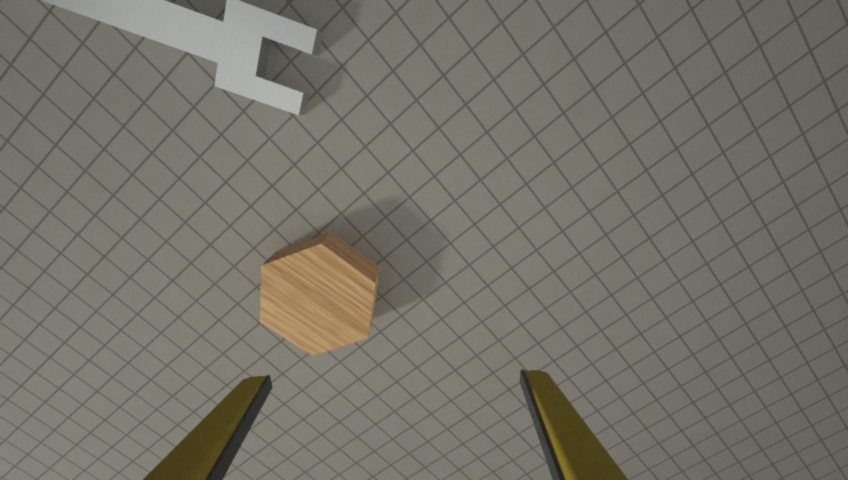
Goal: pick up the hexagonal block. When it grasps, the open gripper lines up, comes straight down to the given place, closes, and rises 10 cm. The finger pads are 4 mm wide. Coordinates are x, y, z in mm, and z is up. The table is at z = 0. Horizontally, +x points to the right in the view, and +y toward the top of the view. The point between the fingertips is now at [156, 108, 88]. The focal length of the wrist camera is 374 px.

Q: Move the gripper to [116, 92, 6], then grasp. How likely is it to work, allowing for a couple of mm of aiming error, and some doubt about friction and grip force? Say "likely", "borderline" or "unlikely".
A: likely

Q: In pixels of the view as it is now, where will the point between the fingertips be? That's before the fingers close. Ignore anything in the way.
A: [325, 289]

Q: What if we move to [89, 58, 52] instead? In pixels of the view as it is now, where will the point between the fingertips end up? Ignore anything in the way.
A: [237, 417]

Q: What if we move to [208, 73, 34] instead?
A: [529, 359]

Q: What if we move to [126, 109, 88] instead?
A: [280, 374]
